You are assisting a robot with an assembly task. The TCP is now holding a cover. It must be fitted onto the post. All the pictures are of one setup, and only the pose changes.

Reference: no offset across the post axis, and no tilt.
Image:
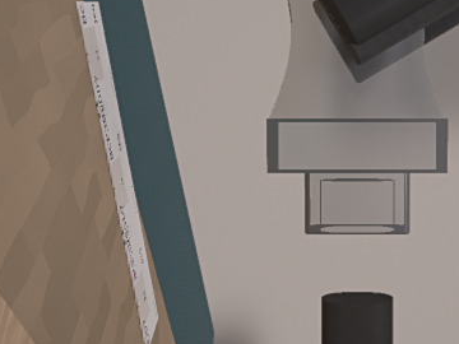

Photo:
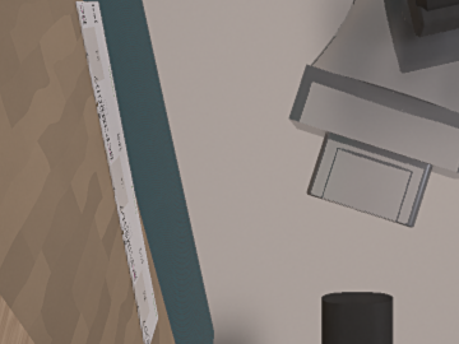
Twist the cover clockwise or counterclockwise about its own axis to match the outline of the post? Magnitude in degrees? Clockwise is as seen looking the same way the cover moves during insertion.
0°

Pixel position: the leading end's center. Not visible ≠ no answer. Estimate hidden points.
(359, 210)

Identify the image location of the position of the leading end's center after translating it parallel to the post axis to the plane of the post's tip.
(359, 307)

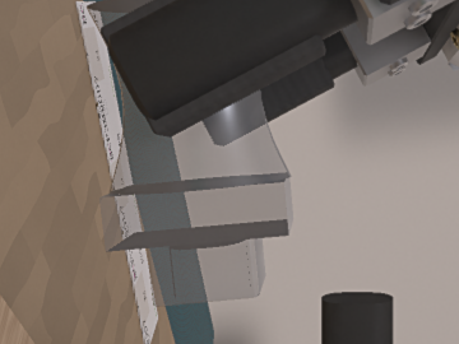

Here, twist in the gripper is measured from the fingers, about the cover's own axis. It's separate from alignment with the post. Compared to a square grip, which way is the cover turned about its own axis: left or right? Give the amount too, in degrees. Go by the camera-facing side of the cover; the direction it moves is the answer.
right, 3°

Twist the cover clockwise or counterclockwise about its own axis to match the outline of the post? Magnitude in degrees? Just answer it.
clockwise, 3°

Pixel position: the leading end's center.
(212, 290)

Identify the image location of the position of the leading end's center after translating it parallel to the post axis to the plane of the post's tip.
(212, 297)

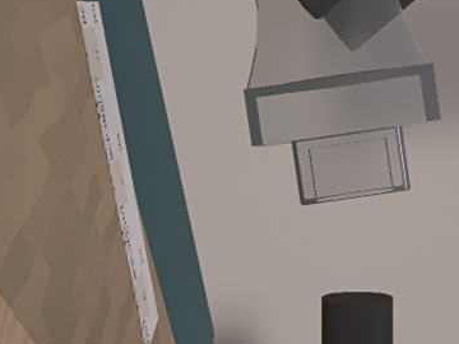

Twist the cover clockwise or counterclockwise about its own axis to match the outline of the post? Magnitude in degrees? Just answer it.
clockwise, 2°

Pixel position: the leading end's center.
(354, 194)

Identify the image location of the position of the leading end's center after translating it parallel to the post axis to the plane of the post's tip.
(354, 305)

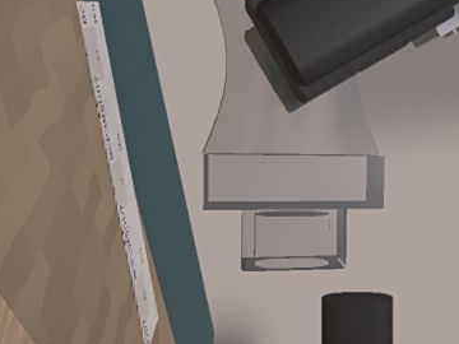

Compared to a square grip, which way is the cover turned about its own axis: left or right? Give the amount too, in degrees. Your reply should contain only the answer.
0°

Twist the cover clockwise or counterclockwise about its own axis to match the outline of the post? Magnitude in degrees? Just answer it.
clockwise, 11°

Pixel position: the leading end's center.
(291, 262)

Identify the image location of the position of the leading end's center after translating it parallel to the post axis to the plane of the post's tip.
(291, 297)
